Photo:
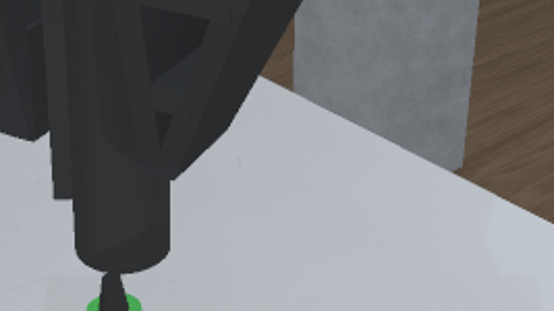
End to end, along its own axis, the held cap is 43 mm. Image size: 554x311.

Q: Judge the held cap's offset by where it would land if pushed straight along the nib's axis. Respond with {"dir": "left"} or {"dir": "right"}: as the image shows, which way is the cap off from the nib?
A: {"dir": "right"}
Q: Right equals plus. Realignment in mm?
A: -1.9 mm
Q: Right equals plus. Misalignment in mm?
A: 1.9 mm
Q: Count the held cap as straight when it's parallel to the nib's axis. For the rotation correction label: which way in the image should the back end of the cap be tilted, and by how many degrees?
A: Left, 2.0°
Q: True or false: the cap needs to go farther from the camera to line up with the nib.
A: False
